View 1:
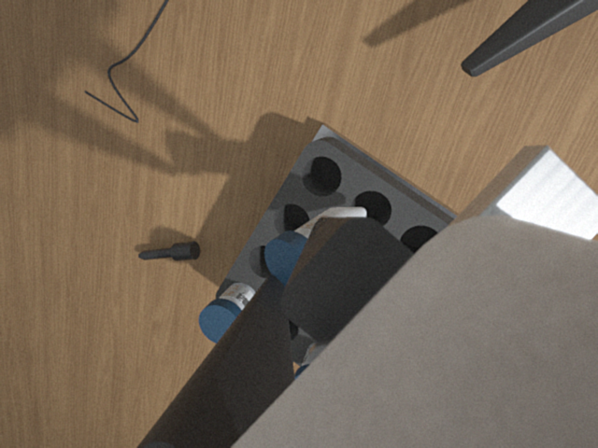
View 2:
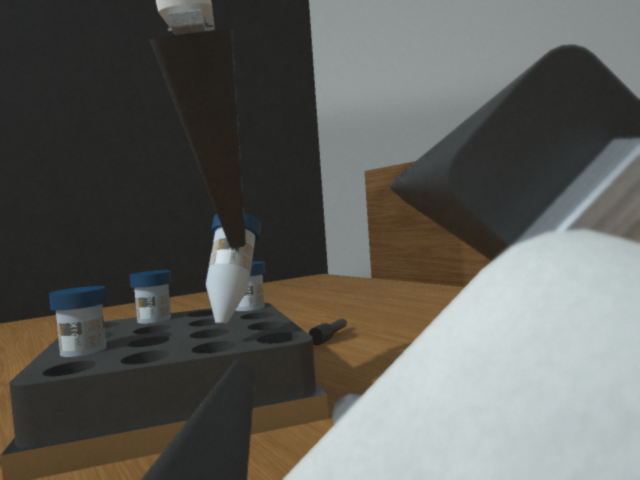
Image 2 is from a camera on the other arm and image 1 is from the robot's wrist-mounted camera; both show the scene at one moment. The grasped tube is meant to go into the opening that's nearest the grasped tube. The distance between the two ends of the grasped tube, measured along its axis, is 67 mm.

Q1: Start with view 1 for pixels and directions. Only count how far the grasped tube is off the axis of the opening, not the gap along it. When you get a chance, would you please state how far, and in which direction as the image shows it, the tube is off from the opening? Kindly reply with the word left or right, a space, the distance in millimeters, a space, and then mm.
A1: left 4.8 mm
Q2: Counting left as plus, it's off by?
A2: 4.8 mm
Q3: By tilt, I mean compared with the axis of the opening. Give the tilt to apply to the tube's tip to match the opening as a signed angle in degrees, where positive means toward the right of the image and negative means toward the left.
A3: -22°
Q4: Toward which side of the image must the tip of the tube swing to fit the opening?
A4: Left
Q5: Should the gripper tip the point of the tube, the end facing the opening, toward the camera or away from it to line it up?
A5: Away from it
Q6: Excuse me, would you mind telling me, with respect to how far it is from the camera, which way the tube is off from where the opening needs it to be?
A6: Too near the camera
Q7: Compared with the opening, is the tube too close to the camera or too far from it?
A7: Too close
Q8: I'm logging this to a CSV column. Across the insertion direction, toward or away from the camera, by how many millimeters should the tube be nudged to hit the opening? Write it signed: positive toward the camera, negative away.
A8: -1.3
